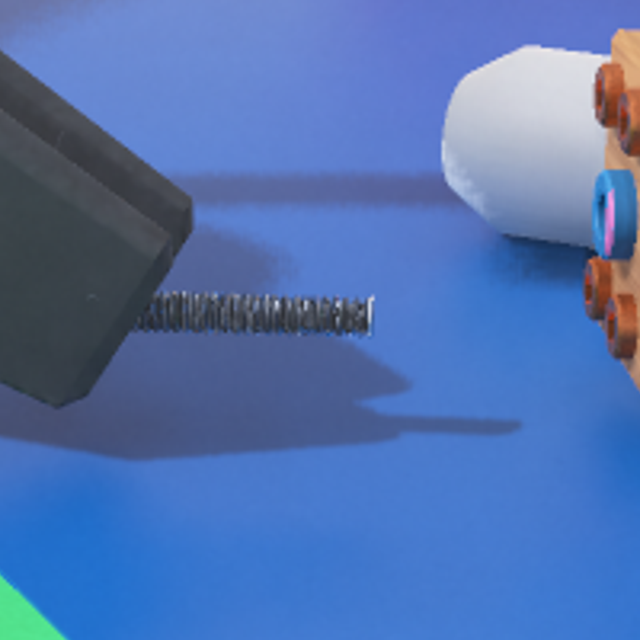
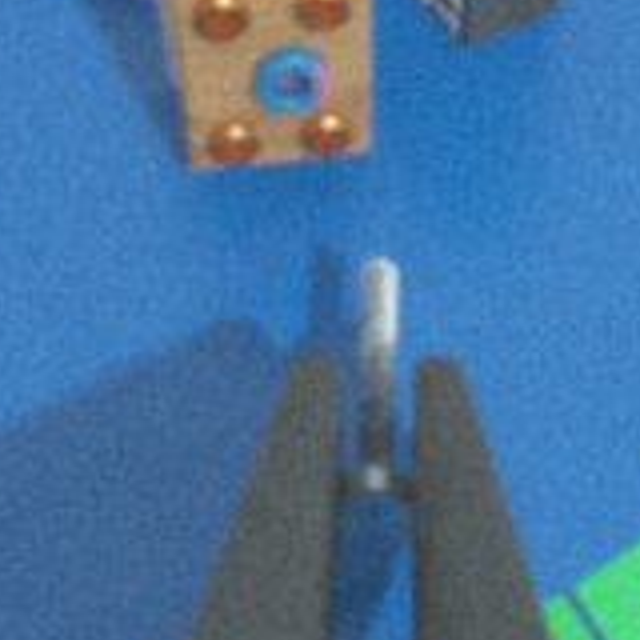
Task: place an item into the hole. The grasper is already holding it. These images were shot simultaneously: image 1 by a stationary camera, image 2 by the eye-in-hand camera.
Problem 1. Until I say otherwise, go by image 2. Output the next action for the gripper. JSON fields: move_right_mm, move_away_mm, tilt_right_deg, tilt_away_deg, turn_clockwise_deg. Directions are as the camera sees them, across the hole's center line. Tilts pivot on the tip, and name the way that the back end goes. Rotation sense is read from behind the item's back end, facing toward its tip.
{"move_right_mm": -5.8, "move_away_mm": -8.5, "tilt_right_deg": 10, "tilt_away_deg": 0, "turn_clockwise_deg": 0}
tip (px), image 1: [373, 317]
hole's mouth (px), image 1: [600, 214]
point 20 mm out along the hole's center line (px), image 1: [391, 215]
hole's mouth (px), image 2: [293, 89]
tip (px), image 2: [379, 271]
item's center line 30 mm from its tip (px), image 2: [375, 506]
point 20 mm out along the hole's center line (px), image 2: [315, 217]
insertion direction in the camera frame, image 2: [-0.17, -0.79, 0.59]
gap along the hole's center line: 0.0221 m
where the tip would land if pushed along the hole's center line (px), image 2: [351, 131]
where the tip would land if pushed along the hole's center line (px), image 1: [609, 315]
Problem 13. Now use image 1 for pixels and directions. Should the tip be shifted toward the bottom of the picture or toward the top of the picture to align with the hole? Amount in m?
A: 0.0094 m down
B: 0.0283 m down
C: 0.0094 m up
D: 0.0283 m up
C
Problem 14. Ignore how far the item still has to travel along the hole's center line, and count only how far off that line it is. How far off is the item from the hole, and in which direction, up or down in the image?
9.4 mm down
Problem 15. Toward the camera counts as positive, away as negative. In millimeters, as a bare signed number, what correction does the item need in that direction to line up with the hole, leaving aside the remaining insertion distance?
-4.1
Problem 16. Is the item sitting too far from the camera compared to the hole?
No
